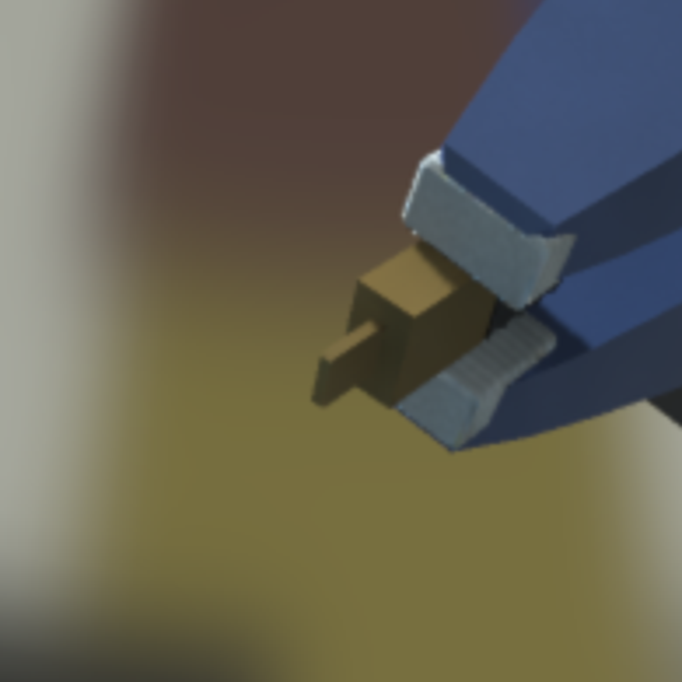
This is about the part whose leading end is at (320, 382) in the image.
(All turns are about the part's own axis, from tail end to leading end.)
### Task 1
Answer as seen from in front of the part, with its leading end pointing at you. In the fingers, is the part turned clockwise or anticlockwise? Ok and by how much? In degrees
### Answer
Anticlockwise, 5.8°
